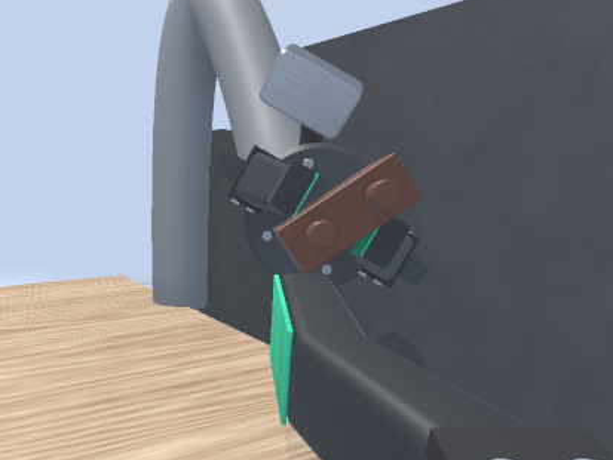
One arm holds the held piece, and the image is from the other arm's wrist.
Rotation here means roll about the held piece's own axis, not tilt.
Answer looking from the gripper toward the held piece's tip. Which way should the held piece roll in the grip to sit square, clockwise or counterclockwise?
clockwise
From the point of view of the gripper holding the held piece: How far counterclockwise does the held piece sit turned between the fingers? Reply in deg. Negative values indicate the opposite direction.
27
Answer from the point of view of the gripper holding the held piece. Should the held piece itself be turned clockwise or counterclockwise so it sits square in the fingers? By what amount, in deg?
27° clockwise
